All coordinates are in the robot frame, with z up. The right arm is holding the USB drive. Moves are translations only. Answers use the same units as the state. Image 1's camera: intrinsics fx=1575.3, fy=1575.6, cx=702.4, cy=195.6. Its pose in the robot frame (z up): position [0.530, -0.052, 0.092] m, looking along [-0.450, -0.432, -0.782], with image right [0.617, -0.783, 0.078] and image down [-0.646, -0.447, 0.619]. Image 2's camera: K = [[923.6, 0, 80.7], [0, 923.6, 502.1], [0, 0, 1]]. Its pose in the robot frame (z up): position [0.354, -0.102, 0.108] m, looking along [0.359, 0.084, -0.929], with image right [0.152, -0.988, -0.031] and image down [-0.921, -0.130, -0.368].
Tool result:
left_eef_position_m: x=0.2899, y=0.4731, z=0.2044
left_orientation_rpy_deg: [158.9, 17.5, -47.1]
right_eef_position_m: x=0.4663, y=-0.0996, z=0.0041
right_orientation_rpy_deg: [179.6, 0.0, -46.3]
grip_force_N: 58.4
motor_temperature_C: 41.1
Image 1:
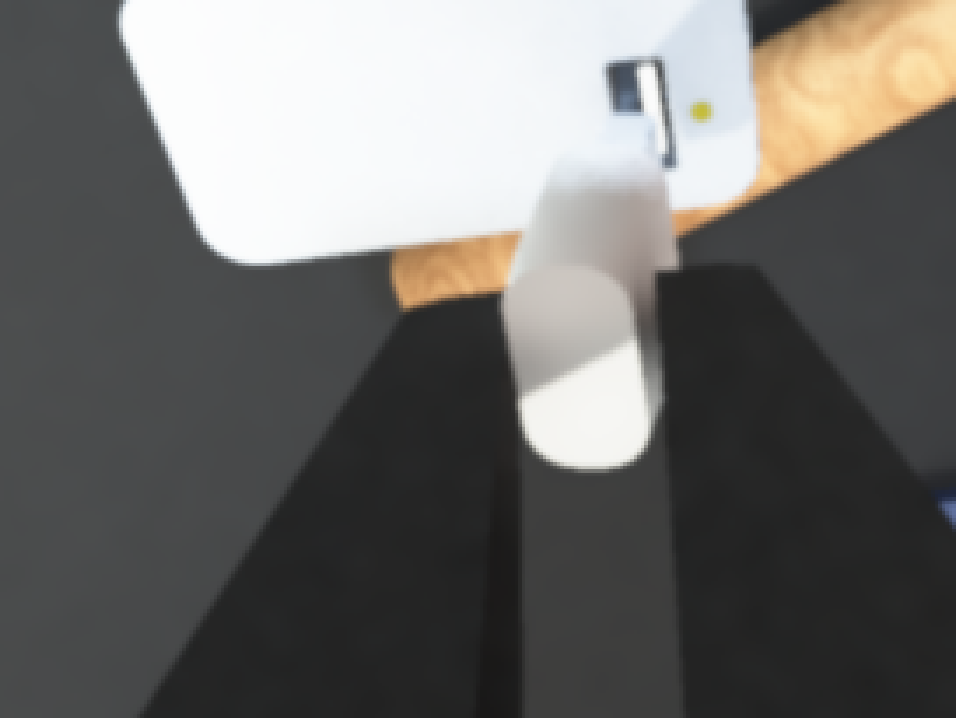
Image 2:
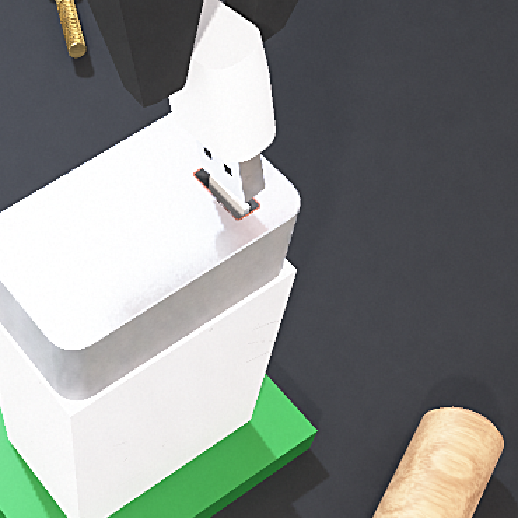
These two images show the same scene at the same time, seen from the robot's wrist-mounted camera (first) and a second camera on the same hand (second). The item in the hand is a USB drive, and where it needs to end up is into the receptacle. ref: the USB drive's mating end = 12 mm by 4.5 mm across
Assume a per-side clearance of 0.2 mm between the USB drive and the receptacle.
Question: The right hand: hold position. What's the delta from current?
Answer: x=0.0000, y=0.0000, z=0.0000
